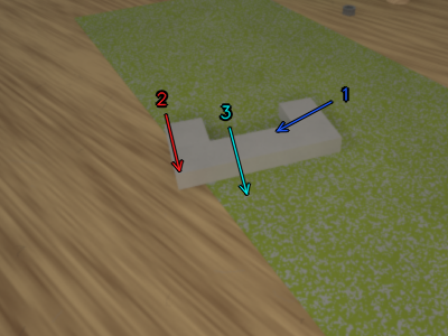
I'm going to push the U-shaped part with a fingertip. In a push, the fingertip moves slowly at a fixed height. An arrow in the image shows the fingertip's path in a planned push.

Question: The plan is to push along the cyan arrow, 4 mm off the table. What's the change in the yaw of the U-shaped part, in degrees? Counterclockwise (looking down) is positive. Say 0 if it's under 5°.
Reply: 27
